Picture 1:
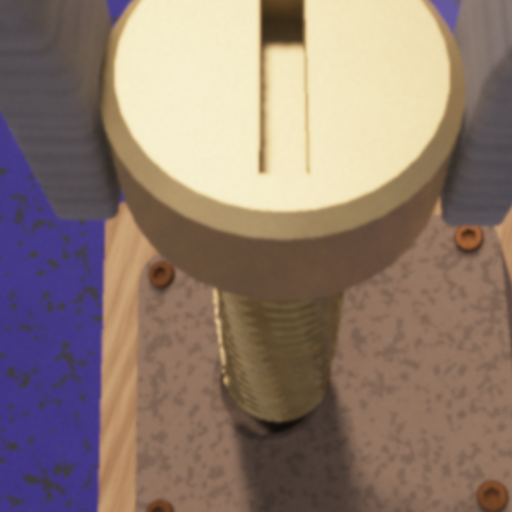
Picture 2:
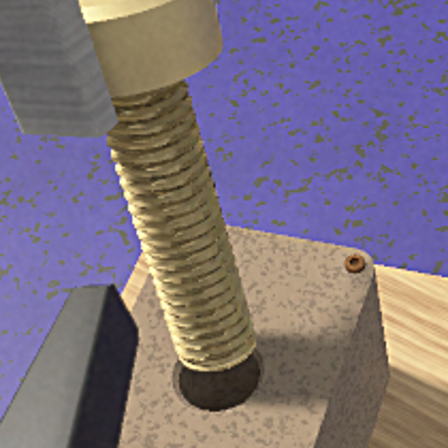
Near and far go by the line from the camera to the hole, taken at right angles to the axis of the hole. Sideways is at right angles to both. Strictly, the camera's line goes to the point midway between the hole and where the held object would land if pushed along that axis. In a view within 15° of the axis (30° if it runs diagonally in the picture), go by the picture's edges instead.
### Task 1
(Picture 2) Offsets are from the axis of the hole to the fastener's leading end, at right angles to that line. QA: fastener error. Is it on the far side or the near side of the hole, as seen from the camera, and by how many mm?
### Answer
Far side, 3.0 mm
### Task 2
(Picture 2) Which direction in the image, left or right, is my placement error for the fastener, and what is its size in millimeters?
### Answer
Right, 2.3 mm
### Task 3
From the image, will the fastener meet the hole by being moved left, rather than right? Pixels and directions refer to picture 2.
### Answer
Yes
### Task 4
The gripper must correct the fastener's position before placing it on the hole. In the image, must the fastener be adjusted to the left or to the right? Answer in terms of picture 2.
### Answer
To the left
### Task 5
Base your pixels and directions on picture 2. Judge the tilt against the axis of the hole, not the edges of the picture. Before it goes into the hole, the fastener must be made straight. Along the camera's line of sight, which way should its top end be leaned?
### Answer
Toward the camera
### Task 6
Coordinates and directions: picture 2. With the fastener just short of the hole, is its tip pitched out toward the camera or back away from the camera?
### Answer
Out toward the camera
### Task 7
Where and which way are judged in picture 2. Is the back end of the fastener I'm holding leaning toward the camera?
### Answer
No.
